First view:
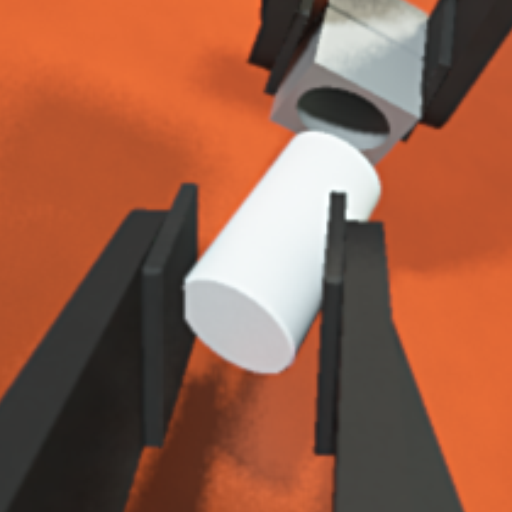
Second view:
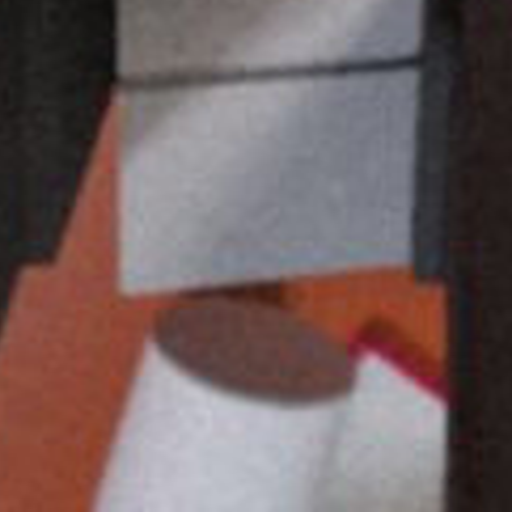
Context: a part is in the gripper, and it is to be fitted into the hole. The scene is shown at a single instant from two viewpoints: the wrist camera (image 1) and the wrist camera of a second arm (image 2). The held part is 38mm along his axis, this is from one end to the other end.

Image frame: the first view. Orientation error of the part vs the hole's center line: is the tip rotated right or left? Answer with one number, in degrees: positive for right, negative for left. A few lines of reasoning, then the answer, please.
Tip at (334, 170)
30 mm back along its center line: (260, 287)
If it were straight, that would be at (306, 329)
The difference has a component of 52.6 px left
At about 7.31 px/mm, that's 52.6 / 7.31 = 7.2 mm
Its tail end leans asin(7.2 / 30) = 14° that way, so its tip points right
Answer: 14
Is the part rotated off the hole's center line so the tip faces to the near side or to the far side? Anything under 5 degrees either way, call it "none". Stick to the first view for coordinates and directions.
far side
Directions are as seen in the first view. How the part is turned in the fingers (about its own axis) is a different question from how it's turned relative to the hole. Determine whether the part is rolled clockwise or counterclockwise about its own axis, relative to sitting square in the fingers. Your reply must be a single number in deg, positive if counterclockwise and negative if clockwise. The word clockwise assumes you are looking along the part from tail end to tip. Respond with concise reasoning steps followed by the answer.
Across its tip, its midline runs from (293, 139) to (375, 202)
Square in the fingers, that would run from (286, 159) to (384, 182)
So it's rolled about 30° clockwise
Answer: -30
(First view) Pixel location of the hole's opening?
(343, 119)
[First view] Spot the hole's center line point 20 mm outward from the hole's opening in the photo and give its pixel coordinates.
(328, 204)
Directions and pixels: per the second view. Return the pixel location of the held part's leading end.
(257, 348)
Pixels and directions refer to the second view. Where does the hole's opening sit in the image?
(259, 206)
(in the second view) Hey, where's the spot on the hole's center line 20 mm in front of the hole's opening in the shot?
(255, 426)
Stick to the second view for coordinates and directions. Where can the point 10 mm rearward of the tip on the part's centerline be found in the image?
(219, 463)
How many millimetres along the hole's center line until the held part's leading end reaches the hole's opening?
12.7 mm
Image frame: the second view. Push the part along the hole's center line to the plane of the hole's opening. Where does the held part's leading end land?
(259, 207)
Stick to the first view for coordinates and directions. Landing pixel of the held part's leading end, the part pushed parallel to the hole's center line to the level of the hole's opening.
(343, 118)
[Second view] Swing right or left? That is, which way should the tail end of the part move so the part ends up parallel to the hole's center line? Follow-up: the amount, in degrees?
17 degrees right
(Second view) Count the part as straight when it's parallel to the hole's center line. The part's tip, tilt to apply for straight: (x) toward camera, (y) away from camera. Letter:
x
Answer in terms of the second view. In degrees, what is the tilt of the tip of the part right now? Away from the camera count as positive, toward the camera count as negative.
+6°
